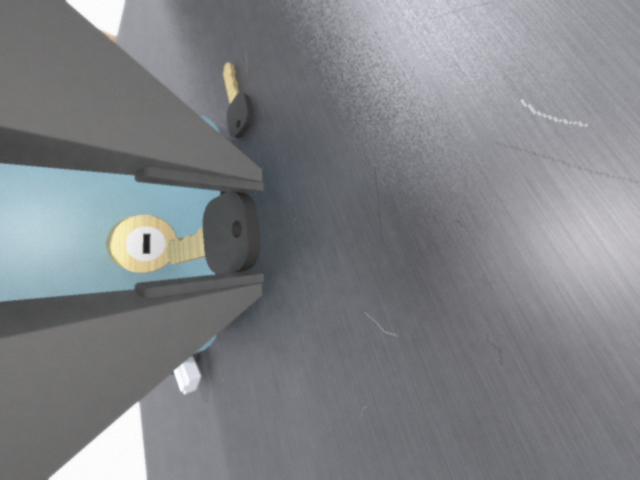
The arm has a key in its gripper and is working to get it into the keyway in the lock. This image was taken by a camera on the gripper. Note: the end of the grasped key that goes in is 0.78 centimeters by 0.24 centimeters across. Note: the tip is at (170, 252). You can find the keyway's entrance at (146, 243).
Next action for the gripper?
Tilt the key's back end 5.0 degrees to the left and 10.5 degrees toward the bottom of the picture, pivoting on its tip. Shift the key 1.9 mm to the right and 1.8 mm toward the top of the picture. Then guide it straight in.
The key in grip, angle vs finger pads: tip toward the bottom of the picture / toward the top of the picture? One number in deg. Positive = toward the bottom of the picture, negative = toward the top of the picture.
10.5
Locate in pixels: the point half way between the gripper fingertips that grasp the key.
(255, 232)
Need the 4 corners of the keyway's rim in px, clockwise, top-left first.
(142, 233), (150, 233), (150, 253), (142, 254)
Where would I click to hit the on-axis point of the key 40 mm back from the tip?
(245, 228)
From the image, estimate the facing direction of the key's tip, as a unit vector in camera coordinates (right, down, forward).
[-0.77, 0.18, 0.61]
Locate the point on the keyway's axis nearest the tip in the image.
(177, 246)
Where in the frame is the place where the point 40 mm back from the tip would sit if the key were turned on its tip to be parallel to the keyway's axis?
(233, 261)
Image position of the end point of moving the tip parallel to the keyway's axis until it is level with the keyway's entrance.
(141, 248)
